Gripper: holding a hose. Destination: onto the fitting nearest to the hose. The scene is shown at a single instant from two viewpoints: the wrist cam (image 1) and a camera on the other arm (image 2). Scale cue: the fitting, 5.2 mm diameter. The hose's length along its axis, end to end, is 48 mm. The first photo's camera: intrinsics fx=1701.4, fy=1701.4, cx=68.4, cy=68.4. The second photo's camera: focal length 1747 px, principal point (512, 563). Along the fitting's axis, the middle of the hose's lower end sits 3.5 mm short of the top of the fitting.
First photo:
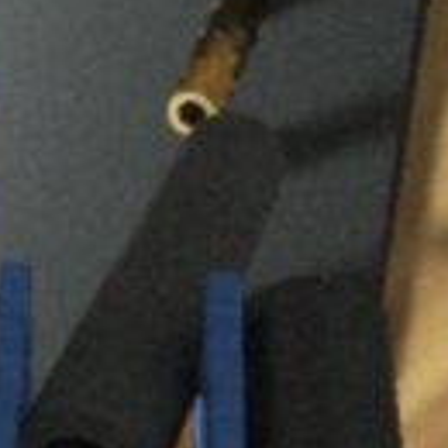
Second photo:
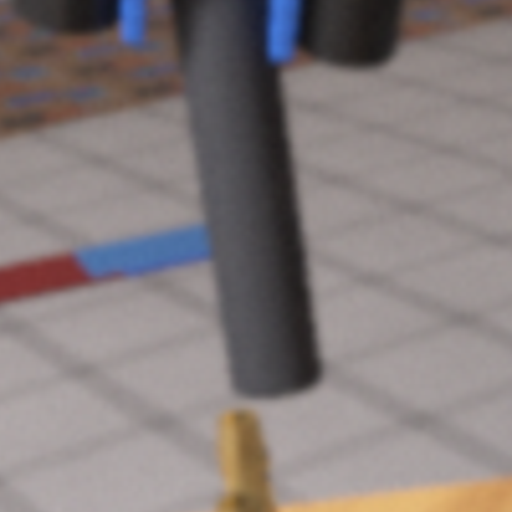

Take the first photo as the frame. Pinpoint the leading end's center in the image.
(233, 160)
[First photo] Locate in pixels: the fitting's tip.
(191, 114)
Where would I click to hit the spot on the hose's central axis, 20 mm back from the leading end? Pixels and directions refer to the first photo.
(182, 266)
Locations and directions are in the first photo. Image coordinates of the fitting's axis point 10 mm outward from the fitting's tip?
(164, 170)
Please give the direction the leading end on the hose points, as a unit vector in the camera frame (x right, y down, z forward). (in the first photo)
[0.27, -0.33, 0.90]
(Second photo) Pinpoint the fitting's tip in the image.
(237, 416)
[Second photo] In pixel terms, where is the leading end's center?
(278, 385)
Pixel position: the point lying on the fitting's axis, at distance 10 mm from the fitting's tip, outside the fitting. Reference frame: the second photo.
(221, 321)
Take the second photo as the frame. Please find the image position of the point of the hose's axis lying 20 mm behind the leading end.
(247, 178)
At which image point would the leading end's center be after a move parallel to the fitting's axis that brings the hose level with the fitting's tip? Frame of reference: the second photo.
(283, 418)
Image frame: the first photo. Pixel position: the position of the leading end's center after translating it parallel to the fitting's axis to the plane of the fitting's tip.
(241, 141)
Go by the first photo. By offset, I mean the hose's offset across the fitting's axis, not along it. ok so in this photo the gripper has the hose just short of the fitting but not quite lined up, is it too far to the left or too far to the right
too far to the right
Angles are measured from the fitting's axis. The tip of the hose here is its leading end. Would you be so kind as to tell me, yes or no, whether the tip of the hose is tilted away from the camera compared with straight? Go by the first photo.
Yes
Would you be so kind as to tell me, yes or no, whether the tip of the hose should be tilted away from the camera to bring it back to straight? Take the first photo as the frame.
No
